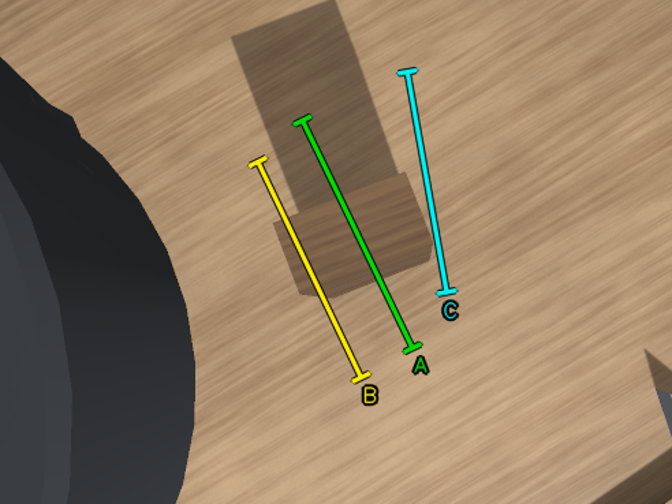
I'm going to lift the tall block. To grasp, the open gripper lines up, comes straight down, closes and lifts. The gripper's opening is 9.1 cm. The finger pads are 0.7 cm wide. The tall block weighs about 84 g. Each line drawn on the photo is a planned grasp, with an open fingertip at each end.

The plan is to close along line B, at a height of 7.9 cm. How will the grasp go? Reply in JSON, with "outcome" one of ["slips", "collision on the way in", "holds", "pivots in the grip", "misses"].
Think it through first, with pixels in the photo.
Open fingertips: [258, 161] and [361, 377]
Way in: clear.
The fingers overlap it by 2.7 cm from their tips.
Width at the pads: 2.6 cm
Once gripped, the pads press on it head-on.
Weight: about 84 g
Center of mass: [363, 244], 2.3 cm horizontally from the middle of where it's gripped
The pads can hold that.
Answer: {"outcome": "holds"}
